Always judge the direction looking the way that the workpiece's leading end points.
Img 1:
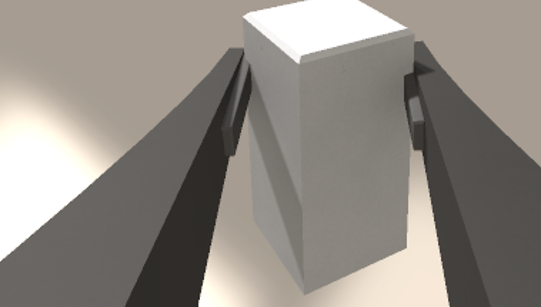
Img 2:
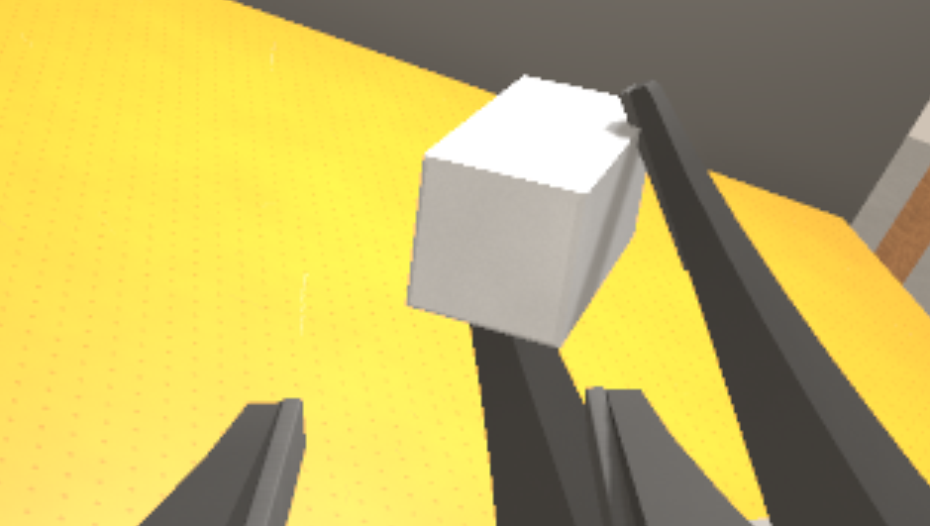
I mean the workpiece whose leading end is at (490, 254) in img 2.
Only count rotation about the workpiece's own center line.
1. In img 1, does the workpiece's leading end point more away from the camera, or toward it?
Away
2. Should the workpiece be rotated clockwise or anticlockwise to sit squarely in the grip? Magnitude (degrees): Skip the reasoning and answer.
Clockwise, 31°
